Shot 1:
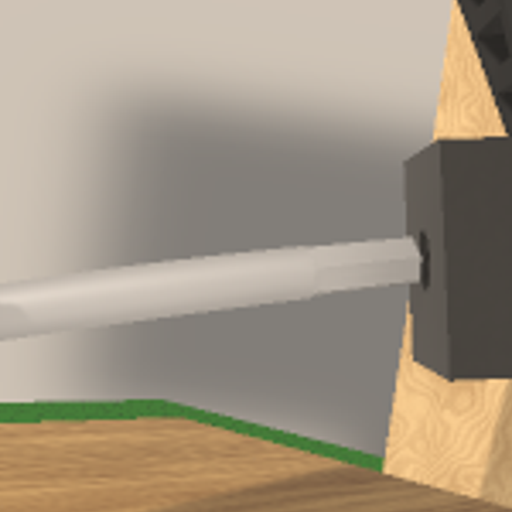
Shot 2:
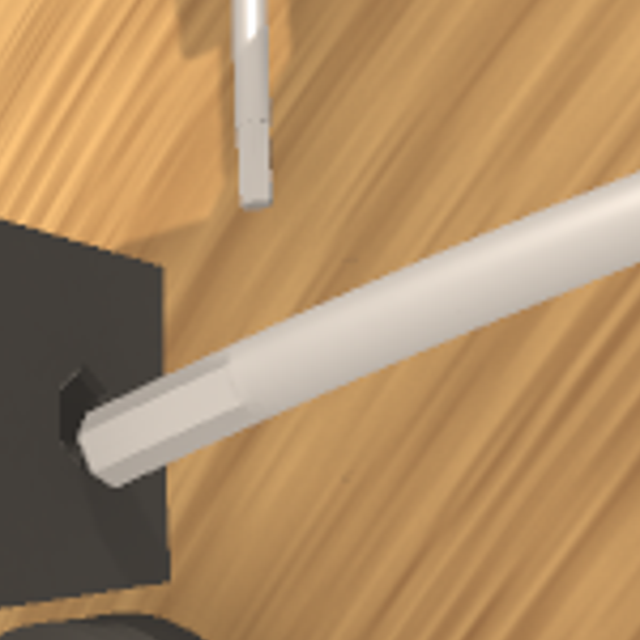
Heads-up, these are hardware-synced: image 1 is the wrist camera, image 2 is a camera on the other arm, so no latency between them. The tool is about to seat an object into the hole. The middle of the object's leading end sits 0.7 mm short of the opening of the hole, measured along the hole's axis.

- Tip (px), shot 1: (412, 260)
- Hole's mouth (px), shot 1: (424, 260)
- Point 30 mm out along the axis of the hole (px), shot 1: (69, 281)
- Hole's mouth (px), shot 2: (85, 417)
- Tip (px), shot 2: (96, 452)
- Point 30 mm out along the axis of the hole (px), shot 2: (610, 383)
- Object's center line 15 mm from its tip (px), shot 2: (330, 345)
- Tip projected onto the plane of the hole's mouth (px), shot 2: (85, 453)
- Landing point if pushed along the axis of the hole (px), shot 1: (421, 260)
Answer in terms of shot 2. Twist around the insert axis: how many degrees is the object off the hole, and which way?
8°, counterclockwise
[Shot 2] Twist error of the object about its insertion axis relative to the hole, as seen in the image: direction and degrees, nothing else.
counterclockwise 8°
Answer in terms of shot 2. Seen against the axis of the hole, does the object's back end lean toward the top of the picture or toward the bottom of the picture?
Up
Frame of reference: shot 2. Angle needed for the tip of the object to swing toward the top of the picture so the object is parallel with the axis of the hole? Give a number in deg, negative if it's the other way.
+19
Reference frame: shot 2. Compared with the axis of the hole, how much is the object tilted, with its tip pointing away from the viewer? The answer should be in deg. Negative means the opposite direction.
-5
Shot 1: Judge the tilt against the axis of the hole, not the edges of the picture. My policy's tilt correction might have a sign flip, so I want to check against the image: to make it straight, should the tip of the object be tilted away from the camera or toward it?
The tip should be tilted toward the camera.
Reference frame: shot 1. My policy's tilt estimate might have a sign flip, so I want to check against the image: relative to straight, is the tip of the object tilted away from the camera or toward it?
The tip is tilted away from the camera.
